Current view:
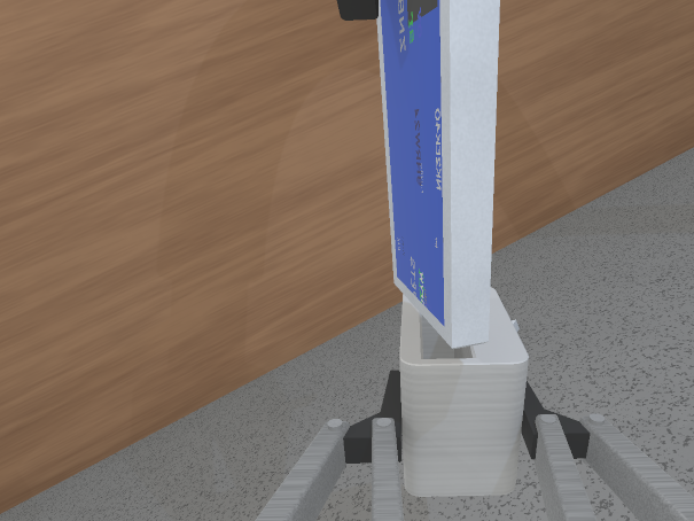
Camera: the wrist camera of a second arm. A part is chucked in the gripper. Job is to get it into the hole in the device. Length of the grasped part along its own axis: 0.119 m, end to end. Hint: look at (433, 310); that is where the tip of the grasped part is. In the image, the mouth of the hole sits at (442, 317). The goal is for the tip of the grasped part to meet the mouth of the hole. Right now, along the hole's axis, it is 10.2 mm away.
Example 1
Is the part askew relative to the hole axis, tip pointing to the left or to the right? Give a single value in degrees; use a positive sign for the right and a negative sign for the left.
1
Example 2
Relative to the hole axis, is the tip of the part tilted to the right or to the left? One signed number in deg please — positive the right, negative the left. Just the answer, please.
1
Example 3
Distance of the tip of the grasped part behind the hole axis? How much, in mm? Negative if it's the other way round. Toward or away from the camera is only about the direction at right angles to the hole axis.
-17.8
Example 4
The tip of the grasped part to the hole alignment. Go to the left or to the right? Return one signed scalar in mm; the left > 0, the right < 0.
-3.0
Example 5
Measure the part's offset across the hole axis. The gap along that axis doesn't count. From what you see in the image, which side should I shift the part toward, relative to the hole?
The right
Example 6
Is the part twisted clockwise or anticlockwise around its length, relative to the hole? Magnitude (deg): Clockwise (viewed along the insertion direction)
anticlockwise, 17°
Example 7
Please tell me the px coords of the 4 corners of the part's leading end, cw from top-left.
(397, 285), (419, 282), (484, 343), (453, 349)
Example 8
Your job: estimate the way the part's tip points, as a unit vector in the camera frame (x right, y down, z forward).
[0.04, 0.90, 0.44]
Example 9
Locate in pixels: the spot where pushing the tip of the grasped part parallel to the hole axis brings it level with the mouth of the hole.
(433, 338)
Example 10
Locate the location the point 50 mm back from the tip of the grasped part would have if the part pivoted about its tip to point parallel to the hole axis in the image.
(433, 143)
